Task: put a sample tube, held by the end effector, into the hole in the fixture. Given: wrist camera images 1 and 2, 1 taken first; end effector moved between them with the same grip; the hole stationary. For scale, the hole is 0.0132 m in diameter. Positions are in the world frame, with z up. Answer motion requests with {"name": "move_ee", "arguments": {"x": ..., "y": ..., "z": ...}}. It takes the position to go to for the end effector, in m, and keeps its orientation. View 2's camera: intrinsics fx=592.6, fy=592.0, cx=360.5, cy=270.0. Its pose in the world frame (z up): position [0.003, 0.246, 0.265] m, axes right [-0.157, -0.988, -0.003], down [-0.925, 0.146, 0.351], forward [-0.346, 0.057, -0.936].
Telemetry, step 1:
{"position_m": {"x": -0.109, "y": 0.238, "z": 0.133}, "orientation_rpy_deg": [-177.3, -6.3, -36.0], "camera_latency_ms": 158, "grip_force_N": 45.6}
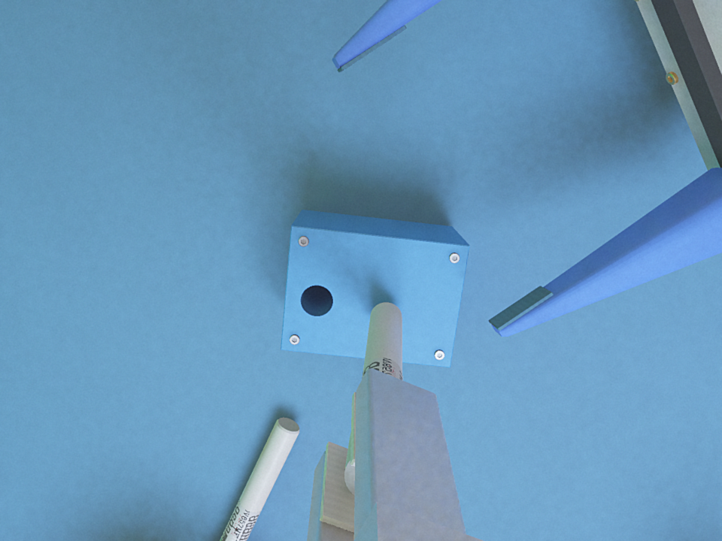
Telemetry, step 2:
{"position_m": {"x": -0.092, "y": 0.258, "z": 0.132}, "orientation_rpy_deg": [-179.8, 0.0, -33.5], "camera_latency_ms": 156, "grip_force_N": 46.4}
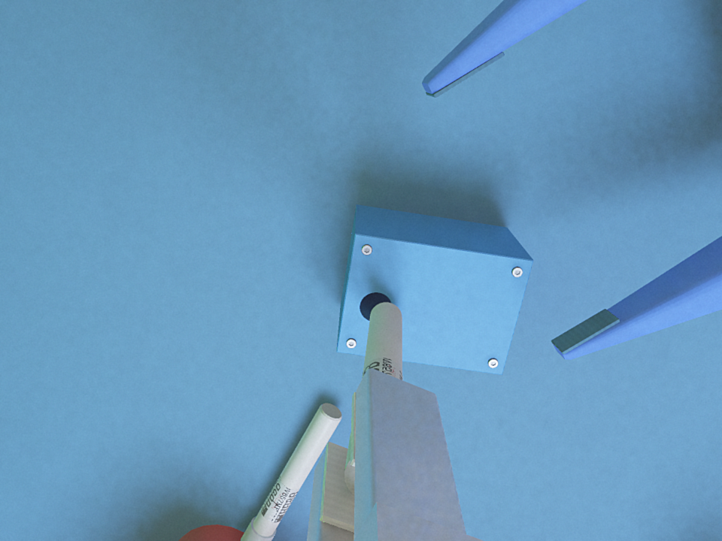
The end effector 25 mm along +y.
{"name": "move_ee", "arguments": {"x": -0.092, "y": 0.283, "z": 0.132}}
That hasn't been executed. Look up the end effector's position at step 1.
{"x": -0.109, "y": 0.238, "z": 0.133}
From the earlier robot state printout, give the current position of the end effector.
{"x": -0.092, "y": 0.258, "z": 0.132}
